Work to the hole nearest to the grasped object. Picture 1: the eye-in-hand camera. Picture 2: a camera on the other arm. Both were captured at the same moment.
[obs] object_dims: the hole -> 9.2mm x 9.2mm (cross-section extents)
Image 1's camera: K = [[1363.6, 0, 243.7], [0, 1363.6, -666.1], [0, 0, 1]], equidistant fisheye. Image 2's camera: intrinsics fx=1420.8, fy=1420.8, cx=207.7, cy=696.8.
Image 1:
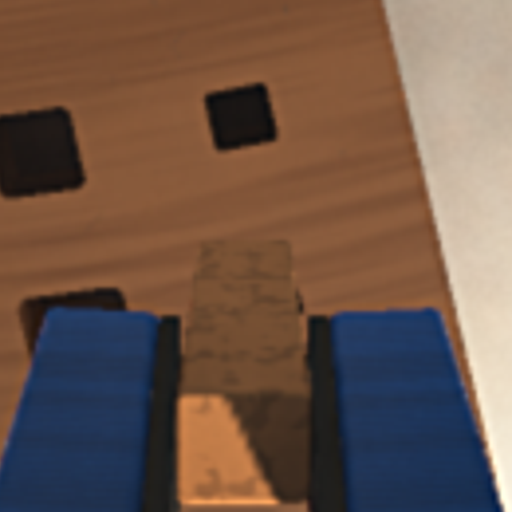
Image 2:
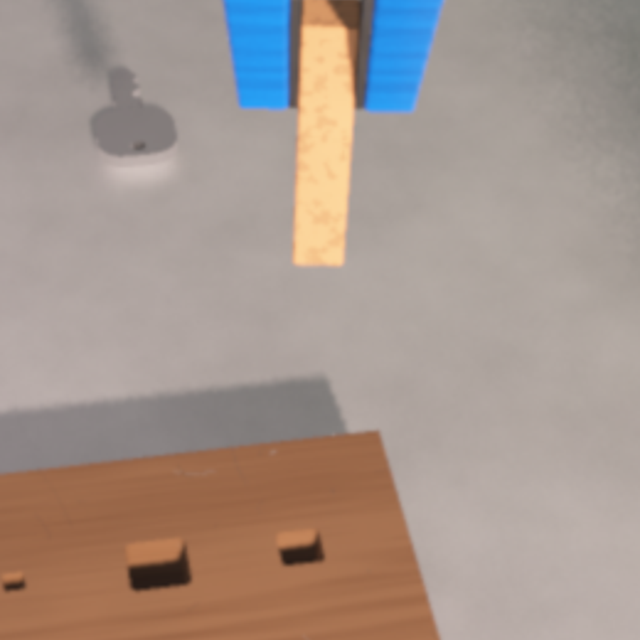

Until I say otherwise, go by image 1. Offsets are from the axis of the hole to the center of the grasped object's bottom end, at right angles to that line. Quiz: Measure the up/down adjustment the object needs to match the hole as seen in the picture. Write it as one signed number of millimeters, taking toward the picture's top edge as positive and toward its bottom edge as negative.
+2 mm
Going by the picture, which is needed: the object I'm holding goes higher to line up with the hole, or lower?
higher
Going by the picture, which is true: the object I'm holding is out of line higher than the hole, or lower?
lower
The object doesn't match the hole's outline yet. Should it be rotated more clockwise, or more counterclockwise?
It should be rotated more counterclockwise.
